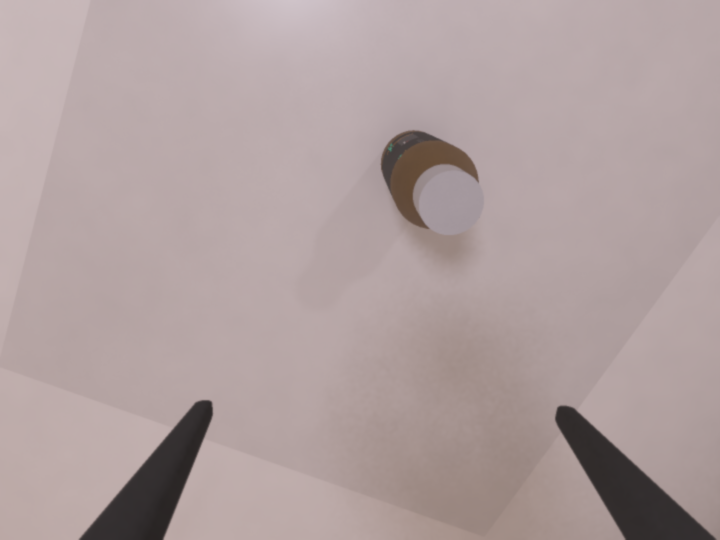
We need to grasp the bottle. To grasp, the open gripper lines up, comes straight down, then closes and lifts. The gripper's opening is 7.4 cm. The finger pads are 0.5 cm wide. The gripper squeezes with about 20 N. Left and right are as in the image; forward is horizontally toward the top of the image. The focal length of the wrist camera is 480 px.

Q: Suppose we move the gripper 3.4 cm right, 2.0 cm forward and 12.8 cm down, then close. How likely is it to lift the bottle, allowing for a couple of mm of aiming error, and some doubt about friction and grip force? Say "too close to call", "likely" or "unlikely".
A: likely

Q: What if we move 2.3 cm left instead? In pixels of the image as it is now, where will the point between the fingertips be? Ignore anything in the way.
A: [277, 412]

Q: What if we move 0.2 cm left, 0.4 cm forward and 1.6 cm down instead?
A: [373, 357]

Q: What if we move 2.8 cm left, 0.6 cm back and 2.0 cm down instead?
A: [270, 385]

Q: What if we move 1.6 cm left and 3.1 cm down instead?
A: [319, 343]
